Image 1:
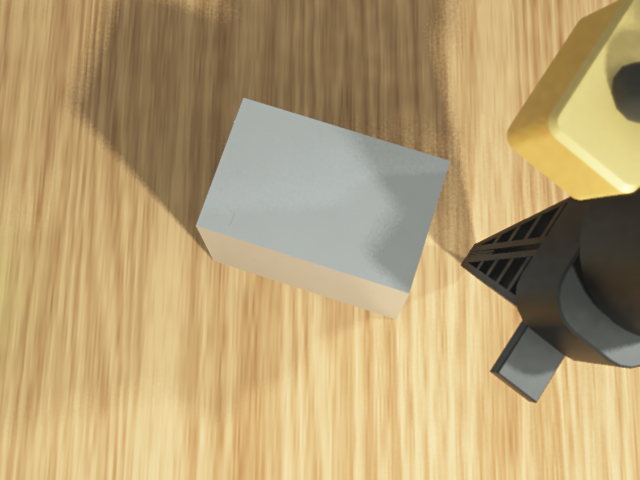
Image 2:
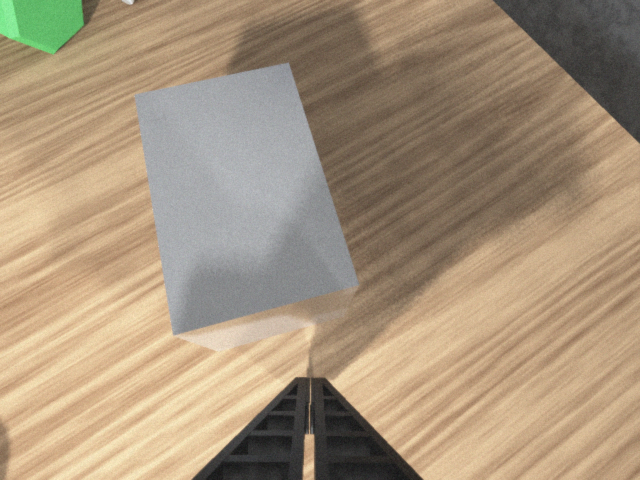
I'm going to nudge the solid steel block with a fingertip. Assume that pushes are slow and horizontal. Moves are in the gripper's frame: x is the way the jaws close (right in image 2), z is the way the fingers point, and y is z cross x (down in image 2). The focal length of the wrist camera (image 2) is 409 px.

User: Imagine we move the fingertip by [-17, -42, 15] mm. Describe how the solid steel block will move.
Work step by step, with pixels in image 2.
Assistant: The push goes from [310, 391] to [271, 276].
In image 2, it goes mostly up.
The center of mass is at [250, 218]. Projected to the push's height, it's at [257, 235].
The push's line passes through the center of mass.
Pushing up, through the center of mass, slides it with almost no turn.
Answer: It slides along with almost no turn.
